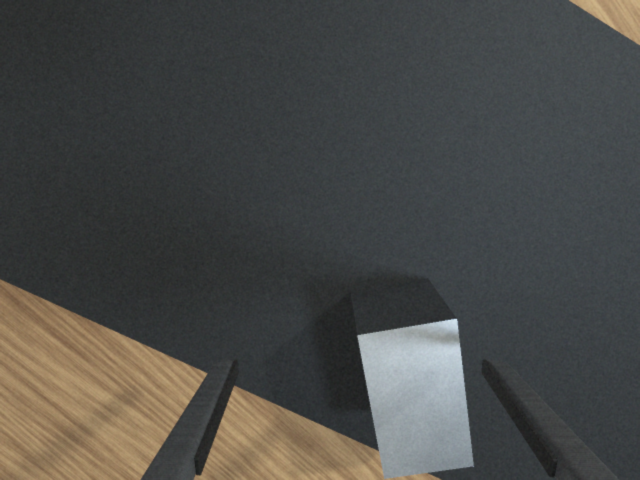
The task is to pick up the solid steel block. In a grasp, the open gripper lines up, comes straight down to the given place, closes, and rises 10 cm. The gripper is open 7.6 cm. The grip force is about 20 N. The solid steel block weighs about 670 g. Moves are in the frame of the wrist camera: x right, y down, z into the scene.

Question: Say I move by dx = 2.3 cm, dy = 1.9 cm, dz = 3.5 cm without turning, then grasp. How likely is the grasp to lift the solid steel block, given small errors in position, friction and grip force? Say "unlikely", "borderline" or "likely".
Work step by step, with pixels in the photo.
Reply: Open fingertips: (314, 383) and (503, 383)
Their height above the table: 2.5 cm
Way in: clear.
The fingers overlap it by 1.5 cm from their tips.
Width at the pads: 3.5 cm
Once gripped, the pads press on it about 10° from head-on.
Weight: about 670 g
Center of mass: (407, 372), 0.3 cm horizontally from the middle of where it's gripped
The pads can hold that.
Answer: likely
